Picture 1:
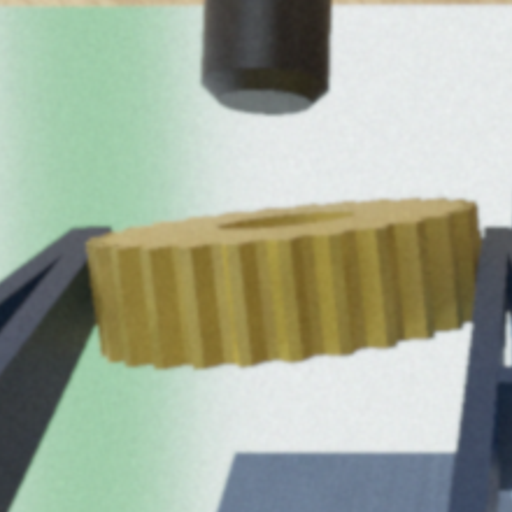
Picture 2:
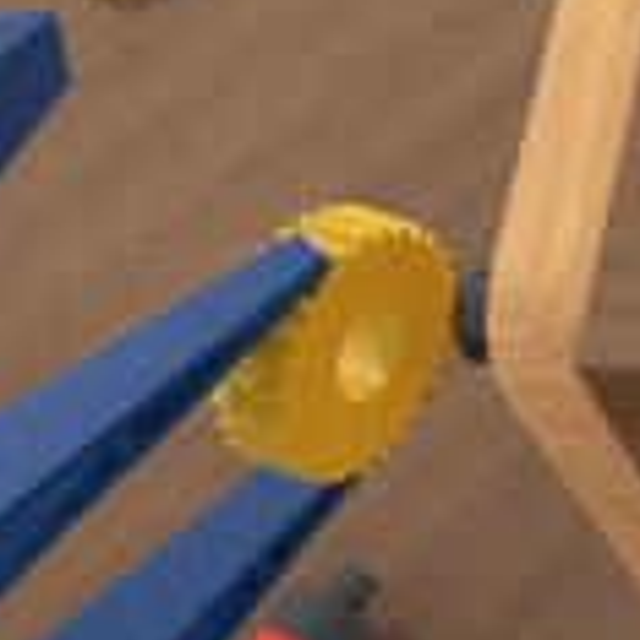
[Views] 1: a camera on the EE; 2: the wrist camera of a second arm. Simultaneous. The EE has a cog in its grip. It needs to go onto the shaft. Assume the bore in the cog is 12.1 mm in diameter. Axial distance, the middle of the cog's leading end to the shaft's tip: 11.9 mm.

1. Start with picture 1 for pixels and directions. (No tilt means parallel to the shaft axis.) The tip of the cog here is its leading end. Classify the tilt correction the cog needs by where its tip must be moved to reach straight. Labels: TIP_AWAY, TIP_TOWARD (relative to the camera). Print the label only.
TIP_AWAY
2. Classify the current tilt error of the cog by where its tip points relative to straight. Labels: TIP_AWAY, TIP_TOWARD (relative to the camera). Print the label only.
TIP_TOWARD
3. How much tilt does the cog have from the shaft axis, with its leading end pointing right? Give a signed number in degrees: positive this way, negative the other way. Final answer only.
-8.0
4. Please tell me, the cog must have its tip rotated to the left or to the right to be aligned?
To the right.
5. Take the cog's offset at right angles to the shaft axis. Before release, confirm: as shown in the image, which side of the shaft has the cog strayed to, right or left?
Right
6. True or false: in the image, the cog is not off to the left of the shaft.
True
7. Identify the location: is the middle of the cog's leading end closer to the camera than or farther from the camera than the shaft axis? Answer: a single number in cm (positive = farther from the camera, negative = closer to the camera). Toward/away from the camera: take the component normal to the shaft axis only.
-0.51
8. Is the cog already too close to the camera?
Yes
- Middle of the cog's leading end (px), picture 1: [286, 220]
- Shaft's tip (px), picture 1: [265, 103]
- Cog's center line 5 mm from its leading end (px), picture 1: [292, 276]
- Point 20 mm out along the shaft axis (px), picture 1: [257, 319]
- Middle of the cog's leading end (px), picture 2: [370, 353]
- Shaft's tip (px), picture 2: [464, 314]
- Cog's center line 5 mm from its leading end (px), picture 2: [338, 342]
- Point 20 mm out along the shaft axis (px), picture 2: [309, 305]
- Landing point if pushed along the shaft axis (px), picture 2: [463, 359]
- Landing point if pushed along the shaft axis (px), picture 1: [290, 89]
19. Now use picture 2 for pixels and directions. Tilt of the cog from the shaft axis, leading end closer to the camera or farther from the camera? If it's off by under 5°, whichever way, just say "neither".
Closer
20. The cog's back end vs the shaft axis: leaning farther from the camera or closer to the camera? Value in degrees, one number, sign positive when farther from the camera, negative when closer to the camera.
+11.8
